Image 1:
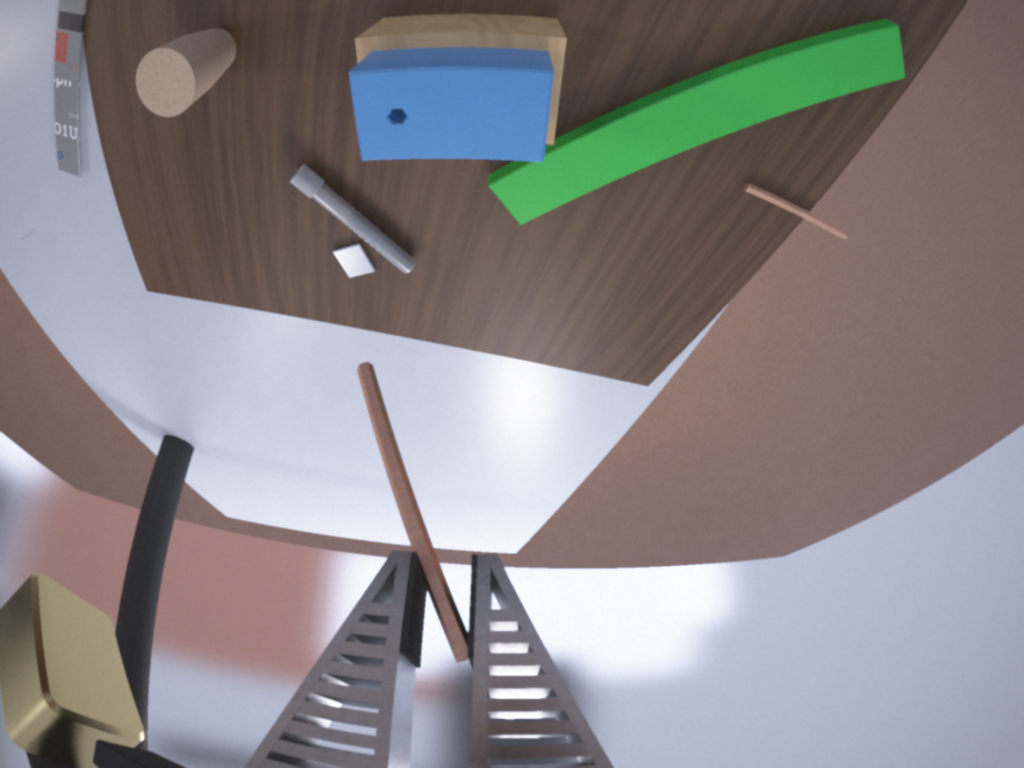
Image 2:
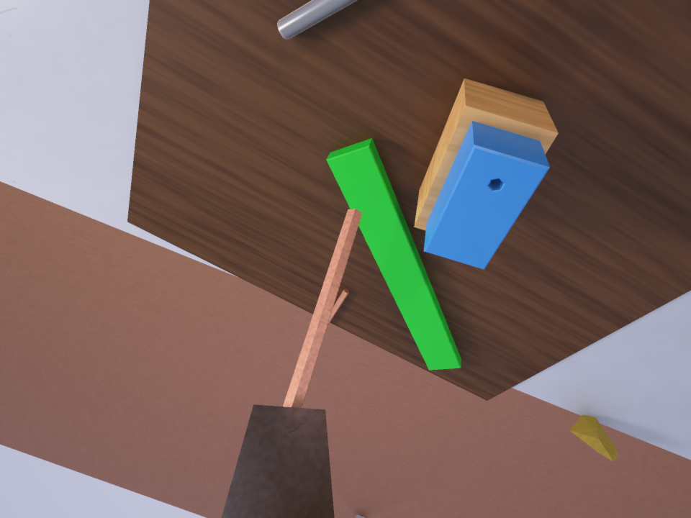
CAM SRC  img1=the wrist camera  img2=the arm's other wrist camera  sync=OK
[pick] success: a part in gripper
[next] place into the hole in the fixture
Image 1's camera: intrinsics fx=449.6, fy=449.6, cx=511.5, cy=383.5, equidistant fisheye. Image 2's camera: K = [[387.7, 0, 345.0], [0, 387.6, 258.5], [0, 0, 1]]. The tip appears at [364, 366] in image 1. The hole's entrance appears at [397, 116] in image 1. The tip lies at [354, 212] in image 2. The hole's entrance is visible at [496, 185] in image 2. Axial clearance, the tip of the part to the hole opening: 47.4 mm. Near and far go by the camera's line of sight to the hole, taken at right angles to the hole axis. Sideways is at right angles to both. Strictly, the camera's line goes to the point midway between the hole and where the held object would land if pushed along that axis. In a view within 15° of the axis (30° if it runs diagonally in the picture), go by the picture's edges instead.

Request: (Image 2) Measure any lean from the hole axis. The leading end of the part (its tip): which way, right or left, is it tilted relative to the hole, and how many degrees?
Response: Right, 7°

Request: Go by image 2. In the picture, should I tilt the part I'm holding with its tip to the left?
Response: Yes

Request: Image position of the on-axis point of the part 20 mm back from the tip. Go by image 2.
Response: [332, 281]

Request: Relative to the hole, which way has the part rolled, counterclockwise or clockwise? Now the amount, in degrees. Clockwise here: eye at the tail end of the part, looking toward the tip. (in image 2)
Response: 3° counterclockwise

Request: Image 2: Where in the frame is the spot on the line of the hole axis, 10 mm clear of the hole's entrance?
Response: [498, 200]

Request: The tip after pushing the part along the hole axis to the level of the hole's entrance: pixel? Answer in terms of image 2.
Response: [381, 137]

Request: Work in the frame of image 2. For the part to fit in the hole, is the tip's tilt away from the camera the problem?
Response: No

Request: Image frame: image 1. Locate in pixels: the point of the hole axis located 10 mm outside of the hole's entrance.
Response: [388, 132]

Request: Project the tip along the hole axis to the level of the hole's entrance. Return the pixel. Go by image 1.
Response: [396, 245]

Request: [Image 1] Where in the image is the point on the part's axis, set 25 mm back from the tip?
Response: [389, 451]

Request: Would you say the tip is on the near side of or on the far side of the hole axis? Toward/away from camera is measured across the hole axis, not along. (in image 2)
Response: Near side

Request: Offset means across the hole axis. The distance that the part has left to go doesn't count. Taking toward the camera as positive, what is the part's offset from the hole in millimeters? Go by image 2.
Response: 18 mm
